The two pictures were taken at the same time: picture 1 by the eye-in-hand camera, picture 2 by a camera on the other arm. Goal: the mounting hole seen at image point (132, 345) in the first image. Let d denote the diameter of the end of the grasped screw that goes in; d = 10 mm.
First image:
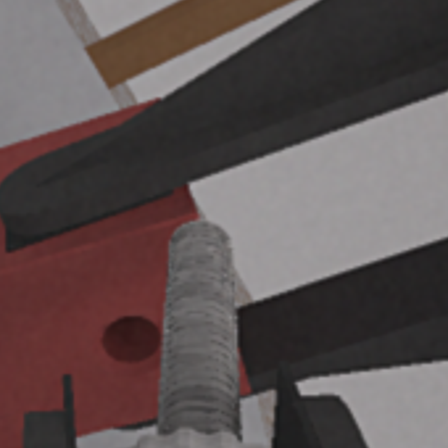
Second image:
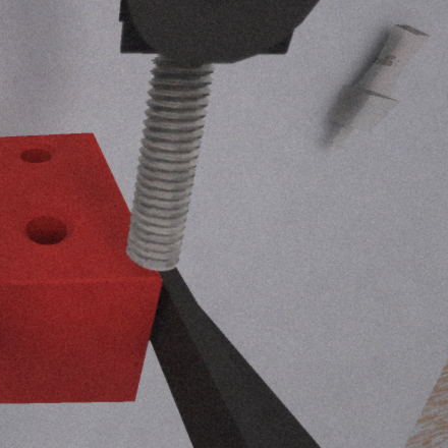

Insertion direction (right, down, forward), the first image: [0.00, -0.50, 0.87]
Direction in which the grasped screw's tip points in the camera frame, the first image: [0.17, -0.49, 0.85]
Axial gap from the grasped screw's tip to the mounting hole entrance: 0.0052 m
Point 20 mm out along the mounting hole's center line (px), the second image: x=46, y=155
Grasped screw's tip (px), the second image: x=151, y=255
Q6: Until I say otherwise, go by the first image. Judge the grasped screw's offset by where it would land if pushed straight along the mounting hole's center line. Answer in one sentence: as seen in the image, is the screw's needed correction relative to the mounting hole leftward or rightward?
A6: Its needed correction is leftward.
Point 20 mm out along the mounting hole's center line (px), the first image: x=145, y=426
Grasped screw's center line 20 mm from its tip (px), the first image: x=199, y=322
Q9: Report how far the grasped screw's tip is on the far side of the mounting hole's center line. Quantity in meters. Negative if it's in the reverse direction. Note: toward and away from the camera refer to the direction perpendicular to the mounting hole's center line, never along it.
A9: -0.0206
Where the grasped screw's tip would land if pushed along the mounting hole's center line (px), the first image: x=195, y=228
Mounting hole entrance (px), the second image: x=46, y=224
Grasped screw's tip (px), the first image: x=200, y=246
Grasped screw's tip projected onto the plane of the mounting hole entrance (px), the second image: x=147, y=274
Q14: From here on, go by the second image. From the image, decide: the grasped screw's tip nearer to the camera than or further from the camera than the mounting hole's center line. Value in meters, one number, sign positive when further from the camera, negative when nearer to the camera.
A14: -0.0103
